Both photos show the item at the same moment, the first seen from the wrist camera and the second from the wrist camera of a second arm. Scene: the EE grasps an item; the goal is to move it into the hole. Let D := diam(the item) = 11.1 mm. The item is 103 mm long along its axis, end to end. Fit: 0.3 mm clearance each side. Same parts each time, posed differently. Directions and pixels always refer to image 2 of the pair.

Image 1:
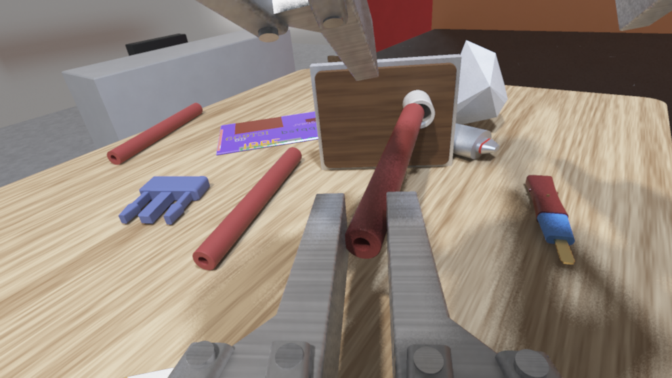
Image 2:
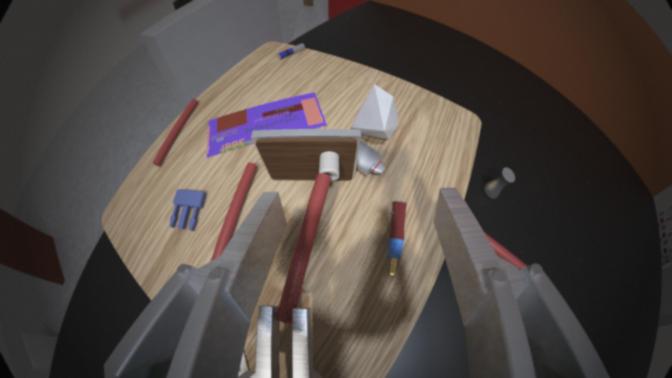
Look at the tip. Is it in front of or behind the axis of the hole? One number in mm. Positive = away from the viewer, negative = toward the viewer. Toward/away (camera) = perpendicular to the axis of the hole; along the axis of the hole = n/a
-1.2
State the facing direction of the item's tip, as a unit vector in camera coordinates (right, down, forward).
[0.22, -0.87, 0.44]
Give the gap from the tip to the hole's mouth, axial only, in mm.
1.7 mm

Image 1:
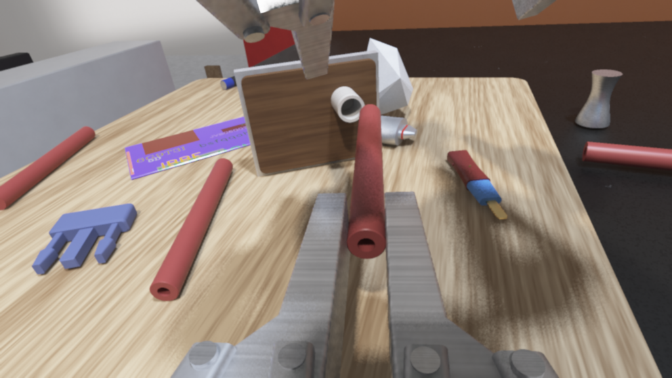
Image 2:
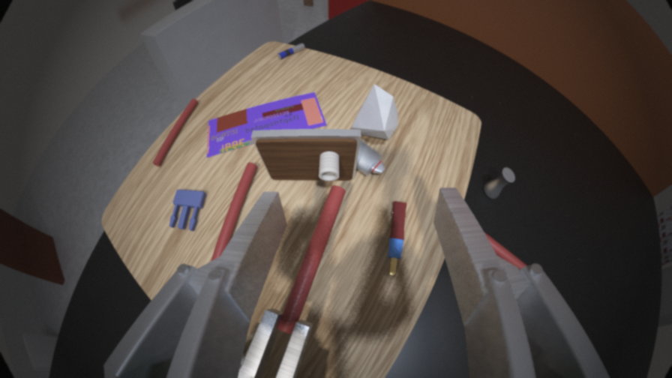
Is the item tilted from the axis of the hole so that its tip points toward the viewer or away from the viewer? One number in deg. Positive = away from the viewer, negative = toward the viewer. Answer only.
1
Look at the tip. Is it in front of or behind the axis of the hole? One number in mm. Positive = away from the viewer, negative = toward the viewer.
0.5
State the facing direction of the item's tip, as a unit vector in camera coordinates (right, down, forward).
[0.32, -0.84, 0.44]
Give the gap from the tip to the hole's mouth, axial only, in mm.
10.6 mm

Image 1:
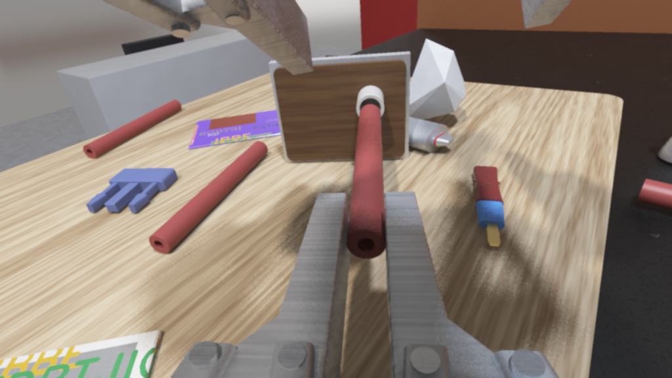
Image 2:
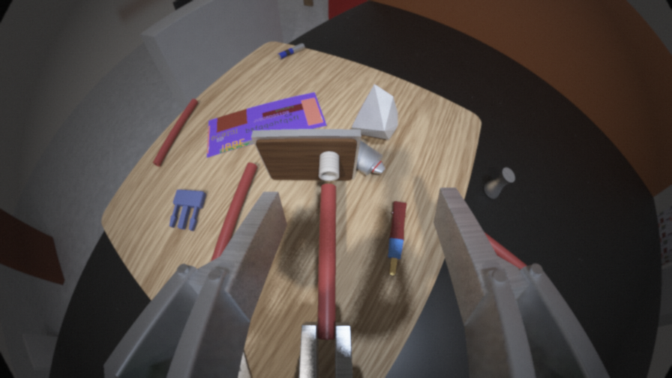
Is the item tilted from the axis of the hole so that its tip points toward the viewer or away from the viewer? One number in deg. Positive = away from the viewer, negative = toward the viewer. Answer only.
0
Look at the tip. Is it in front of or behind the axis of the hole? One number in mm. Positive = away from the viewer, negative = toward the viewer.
0.0
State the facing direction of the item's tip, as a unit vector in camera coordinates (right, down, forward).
[0.00, -0.89, 0.45]
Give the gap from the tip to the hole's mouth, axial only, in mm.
9.1 mm

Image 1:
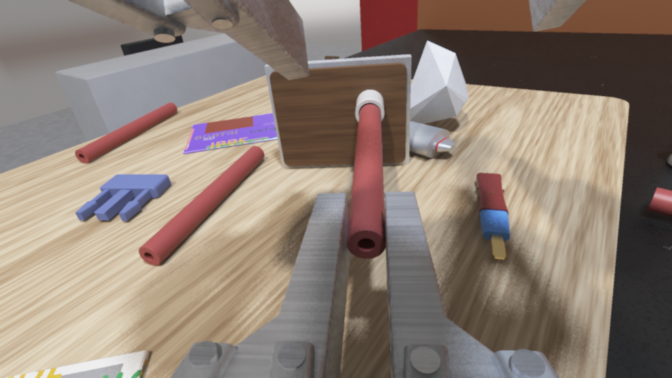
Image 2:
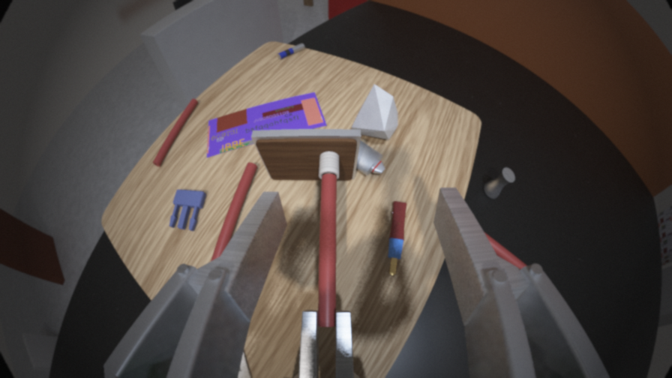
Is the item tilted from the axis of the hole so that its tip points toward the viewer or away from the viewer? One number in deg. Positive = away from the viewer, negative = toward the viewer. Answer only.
0
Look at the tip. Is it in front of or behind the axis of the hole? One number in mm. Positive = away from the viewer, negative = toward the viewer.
0.2
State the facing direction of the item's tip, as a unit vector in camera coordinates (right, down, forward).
[0.00, -0.90, 0.45]
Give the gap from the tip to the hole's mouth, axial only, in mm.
0.9 mm
